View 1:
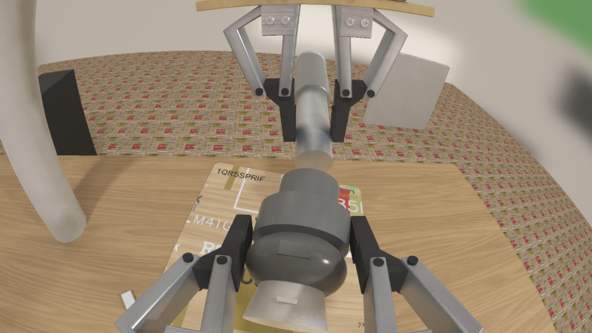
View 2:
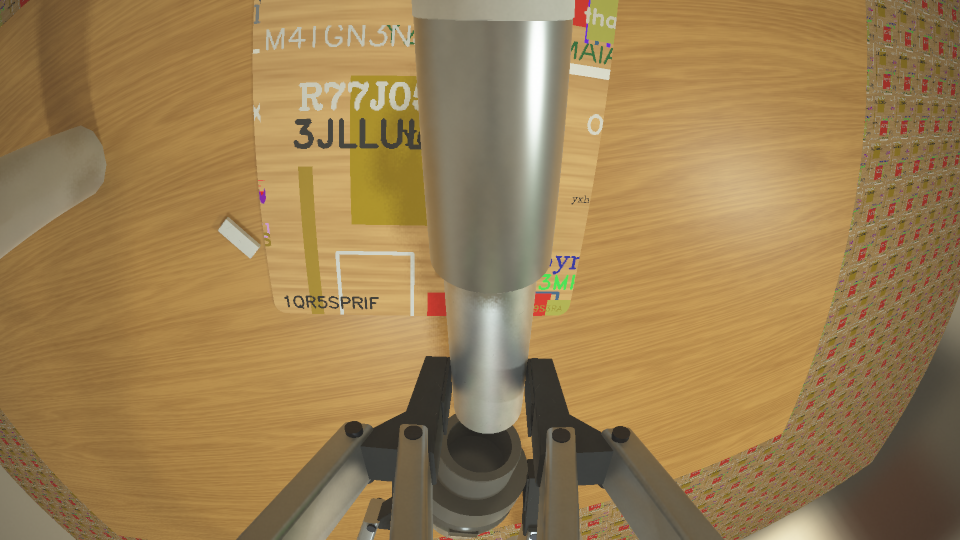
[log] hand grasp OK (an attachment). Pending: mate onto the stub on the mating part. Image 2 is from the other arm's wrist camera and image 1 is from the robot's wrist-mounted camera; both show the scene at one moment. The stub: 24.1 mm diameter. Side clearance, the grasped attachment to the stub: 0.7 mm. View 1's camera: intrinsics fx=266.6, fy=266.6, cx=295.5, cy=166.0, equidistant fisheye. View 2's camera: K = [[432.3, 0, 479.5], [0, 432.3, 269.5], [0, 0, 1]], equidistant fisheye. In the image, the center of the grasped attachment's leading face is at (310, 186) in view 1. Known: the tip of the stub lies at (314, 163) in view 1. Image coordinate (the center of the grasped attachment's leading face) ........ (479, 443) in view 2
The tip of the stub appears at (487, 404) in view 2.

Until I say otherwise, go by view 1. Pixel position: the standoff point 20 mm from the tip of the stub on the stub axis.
(314, 189)

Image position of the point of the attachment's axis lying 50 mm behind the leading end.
(295, 272)

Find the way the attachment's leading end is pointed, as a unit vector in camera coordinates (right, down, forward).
[0.17, -0.76, 0.63]

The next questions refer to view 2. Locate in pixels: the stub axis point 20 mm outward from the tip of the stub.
(487, 432)

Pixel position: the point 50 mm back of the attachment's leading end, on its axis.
(464, 489)

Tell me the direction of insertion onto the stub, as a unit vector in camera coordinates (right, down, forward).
[0.00, -0.78, -0.62]

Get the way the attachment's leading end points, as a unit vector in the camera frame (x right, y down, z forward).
[0.14, -0.77, -0.62]

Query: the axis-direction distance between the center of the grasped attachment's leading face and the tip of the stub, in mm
21.2 mm

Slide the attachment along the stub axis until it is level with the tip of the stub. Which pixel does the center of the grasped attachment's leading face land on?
(479, 415)

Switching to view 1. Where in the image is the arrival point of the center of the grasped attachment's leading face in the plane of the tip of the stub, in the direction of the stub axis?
(309, 158)

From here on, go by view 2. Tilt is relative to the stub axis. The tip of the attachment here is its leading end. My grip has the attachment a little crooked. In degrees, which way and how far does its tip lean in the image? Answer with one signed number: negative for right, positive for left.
-8°

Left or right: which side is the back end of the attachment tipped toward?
Left

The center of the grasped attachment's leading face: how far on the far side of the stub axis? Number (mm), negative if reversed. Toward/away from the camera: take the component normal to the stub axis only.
-4.4
